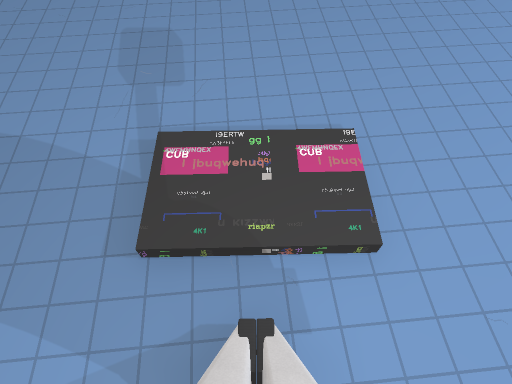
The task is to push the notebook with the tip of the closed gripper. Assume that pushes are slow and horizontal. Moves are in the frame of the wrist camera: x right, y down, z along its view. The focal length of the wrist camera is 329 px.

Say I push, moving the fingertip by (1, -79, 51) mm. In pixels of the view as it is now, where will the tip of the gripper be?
(257, 169)

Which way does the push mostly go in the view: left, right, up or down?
up

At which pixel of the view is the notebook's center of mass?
(257, 186)

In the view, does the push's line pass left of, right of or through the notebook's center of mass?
Through it

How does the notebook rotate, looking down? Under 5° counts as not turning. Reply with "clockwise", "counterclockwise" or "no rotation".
no rotation
